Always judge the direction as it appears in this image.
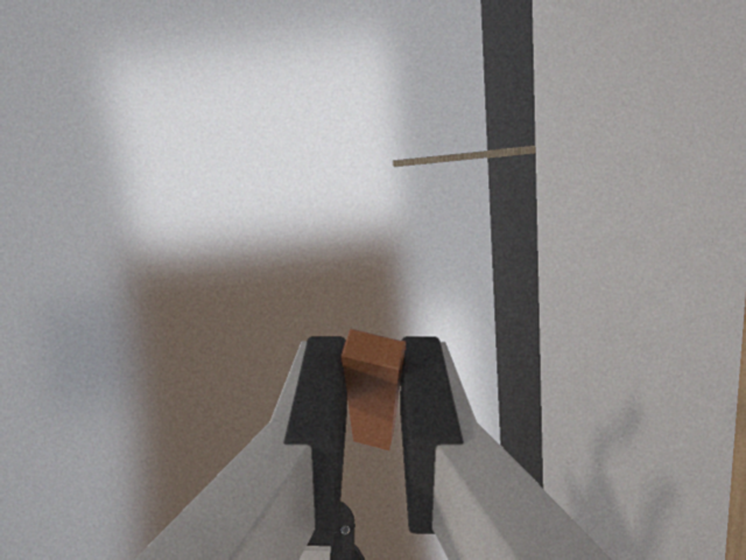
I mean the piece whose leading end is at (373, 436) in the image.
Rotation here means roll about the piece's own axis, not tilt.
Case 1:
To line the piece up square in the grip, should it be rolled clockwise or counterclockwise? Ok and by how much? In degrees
Counterclockwise, 15°
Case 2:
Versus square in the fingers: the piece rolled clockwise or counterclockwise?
Clockwise
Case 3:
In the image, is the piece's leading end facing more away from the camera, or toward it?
Away
